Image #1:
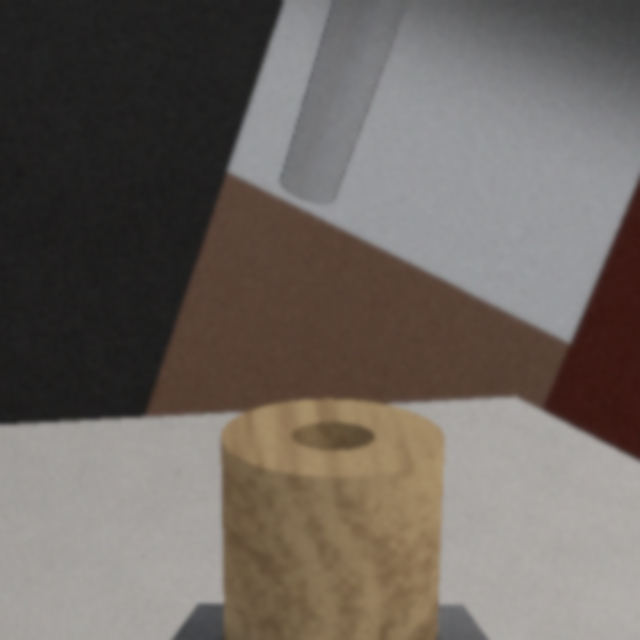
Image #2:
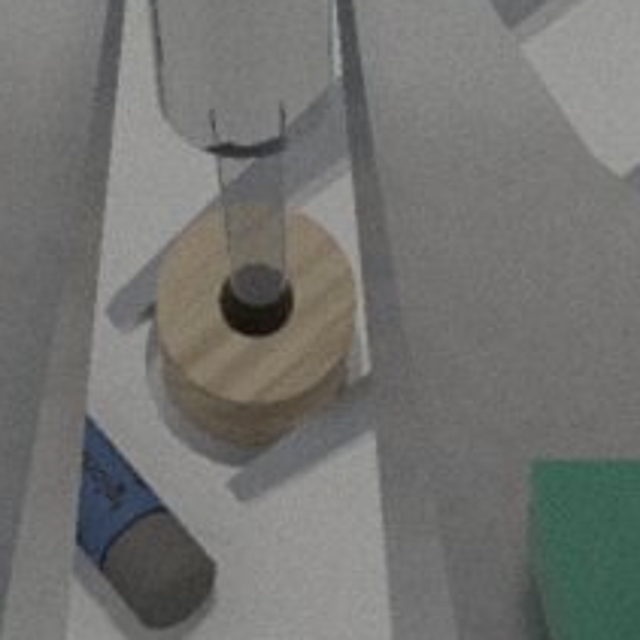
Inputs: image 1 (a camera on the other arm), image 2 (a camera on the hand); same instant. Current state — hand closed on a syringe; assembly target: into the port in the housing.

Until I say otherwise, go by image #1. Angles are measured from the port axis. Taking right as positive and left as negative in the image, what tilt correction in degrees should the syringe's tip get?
17°

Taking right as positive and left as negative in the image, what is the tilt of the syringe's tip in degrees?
-17°

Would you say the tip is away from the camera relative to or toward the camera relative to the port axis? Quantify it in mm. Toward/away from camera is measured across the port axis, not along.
away, 1.4 mm

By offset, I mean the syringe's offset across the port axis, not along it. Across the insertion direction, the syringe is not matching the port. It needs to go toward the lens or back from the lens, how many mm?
Toward the lens, 1.4 mm.

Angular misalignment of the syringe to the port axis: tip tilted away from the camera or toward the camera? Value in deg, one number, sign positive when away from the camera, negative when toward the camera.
10

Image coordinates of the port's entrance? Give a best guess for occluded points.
(333, 436)

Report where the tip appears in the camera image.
(307, 190)

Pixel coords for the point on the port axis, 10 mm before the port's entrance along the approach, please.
(334, 292)

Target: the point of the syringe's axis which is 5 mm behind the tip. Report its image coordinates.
(331, 119)

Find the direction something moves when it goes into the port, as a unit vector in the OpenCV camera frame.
[-0.03, 0.90, 0.44]

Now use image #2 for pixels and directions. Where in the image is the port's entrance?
(256, 300)

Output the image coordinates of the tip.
(258, 281)

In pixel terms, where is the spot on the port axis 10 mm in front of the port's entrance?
(258, 270)

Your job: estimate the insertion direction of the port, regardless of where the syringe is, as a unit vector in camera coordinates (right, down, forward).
[-0.04, 0.38, 0.92]

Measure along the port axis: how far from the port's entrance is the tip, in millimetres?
16.3 mm

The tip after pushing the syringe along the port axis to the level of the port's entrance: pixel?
(256, 330)

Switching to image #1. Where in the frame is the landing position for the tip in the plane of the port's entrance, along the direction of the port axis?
(306, 428)

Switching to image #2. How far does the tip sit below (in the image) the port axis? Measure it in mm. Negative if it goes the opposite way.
2.3

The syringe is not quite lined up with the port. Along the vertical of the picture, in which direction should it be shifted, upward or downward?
Upward
